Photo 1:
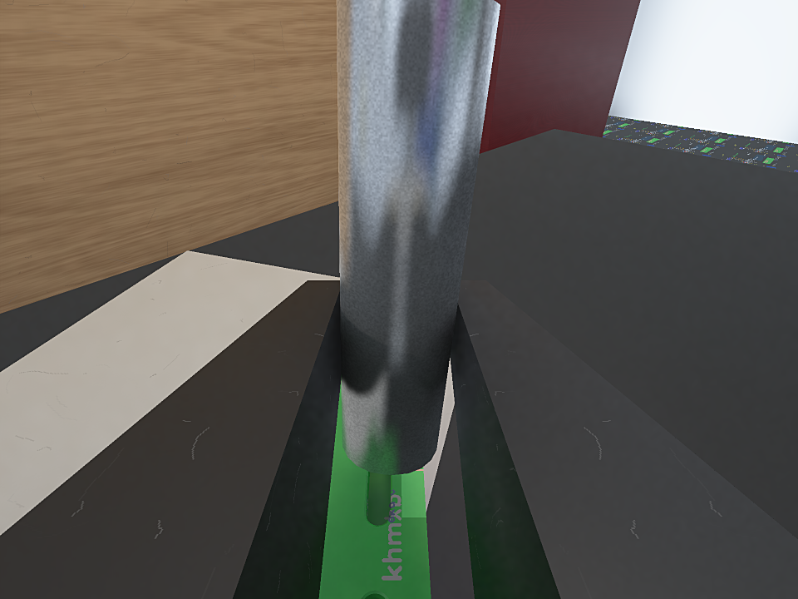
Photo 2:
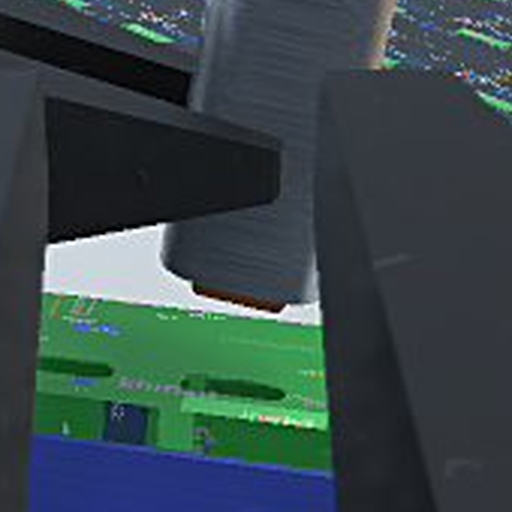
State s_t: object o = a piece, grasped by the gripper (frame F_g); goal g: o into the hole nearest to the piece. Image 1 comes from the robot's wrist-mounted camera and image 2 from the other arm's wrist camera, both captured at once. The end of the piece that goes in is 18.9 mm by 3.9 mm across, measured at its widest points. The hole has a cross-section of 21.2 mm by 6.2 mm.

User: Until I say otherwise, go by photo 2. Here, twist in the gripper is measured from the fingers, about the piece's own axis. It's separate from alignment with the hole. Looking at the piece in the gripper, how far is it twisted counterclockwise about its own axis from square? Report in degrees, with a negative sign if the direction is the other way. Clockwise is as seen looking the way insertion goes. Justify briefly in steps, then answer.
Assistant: Across its tip, its midline runs from [193, 289] to [281, 310]
Square in the fingers, that would run from [193, 289] to [281, 310]
So it's rolled about 0°
Answer: 0
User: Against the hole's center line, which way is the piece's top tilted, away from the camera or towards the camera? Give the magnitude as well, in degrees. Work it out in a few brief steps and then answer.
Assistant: If it were straight, the piece would be seen about 65° from end-on
It's seen about 61° from end-on
Its top leans 65 - 61 = 4° towards the camera, so its tip points away from the camera
Answer: 4° towards
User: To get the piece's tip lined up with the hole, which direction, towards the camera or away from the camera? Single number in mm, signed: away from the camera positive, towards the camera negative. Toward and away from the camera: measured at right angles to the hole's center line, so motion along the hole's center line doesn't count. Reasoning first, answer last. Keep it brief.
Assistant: Photo 2: tip at [237, 300], hole at [232, 387]
Photo 1: tip at [388, 434], hole at [379, 483]
Let g be the gap along the axis, d the offset away from photo 2's camera, and s the offset to the right in photo 2
s ≈ -0.3 mm
In photo 2 it looks 16.8 mm out along the axis: 0.88 g + 0.48 d = 16.8
In photo 1 it looks 2.8 mm across the axis (right is positive): -1.0 d - 0.03 s = 2.8
Solving: g = 20.6 mm, d = -2.8 mm
Answer: 2.8
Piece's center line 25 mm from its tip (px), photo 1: [394, 346]
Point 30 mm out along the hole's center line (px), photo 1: [375, 408]
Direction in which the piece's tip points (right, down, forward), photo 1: [-0.05, 0.88, 0.47]
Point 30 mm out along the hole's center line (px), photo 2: [242, 250]
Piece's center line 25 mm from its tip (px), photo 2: [261, 185]
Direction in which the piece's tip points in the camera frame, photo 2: [-0.17, 0.90, 0.40]
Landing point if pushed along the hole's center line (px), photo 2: [230, 393]
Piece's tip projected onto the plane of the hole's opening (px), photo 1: [389, 483]
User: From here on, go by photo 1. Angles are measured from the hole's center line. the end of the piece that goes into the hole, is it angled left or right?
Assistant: left
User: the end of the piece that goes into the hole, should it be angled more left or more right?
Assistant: right
